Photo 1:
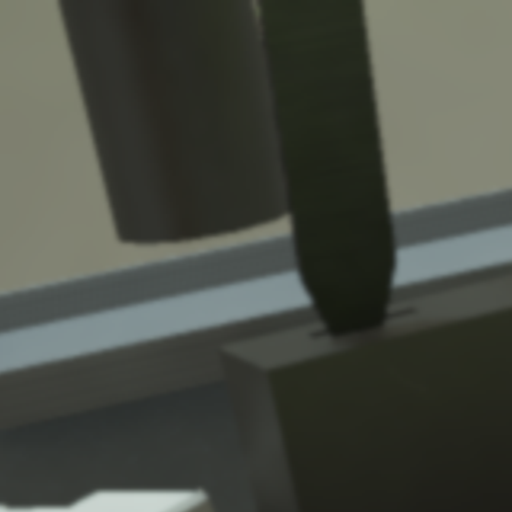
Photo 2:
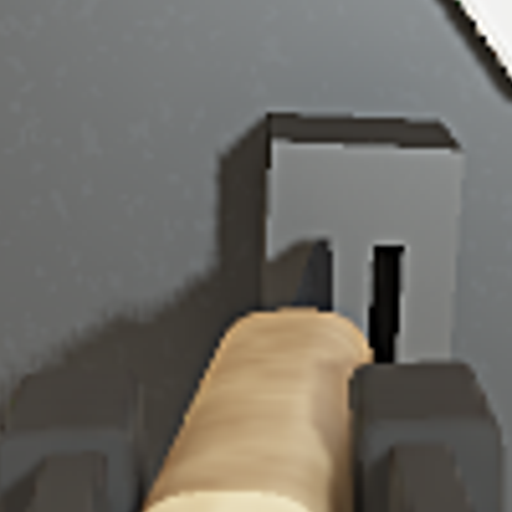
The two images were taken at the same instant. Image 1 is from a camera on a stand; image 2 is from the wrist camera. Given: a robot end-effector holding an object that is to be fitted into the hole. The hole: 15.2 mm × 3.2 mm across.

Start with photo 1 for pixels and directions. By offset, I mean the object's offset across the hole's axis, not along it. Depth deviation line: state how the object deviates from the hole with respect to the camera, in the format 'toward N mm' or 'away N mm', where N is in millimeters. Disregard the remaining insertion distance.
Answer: toward 6.7 mm
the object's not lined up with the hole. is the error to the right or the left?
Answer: to the left
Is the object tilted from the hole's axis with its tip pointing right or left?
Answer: Left
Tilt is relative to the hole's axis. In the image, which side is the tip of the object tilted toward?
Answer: Left
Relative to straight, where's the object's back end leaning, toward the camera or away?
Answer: It's leaning toward the camera.
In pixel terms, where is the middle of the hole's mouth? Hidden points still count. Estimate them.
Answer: [363, 322]
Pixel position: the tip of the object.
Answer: [357, 331]
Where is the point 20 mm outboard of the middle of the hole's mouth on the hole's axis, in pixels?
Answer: [331, 169]
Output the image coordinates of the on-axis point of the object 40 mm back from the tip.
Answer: [311, 8]
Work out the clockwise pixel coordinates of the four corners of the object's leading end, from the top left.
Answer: [330, 337], [381, 325], [384, 326], [333, 338]
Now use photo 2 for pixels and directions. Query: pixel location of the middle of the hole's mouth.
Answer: [384, 316]
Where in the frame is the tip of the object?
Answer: [329, 286]
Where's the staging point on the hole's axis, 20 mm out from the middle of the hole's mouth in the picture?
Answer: [396, 353]
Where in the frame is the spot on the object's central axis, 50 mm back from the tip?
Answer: [294, 399]
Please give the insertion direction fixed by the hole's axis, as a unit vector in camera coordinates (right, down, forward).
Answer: [-0.01, -0.22, 0.98]
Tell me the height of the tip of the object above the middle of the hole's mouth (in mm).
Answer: 0.3 mm
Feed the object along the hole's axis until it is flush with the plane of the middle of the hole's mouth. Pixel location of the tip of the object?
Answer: [329, 285]
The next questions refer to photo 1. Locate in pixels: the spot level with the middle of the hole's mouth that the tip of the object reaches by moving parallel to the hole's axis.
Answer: [358, 334]
